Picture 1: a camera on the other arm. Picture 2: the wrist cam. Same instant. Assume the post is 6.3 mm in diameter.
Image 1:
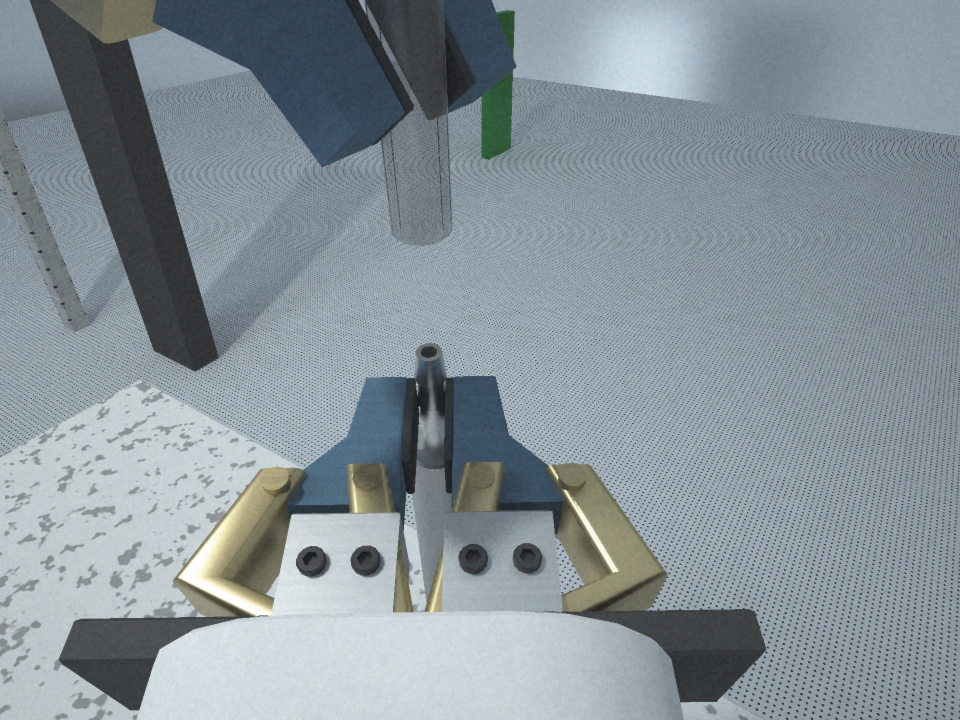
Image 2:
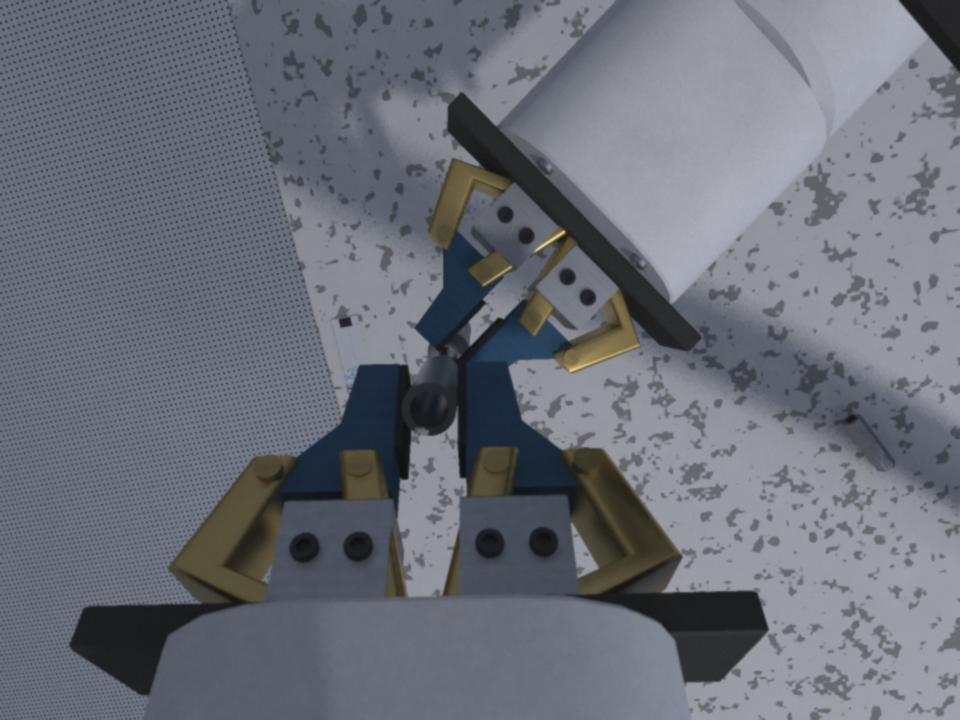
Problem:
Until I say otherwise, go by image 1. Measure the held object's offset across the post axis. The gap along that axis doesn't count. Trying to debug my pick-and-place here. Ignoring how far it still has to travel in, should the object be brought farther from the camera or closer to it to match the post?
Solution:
Farther

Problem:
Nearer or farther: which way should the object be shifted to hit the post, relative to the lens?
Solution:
Farther
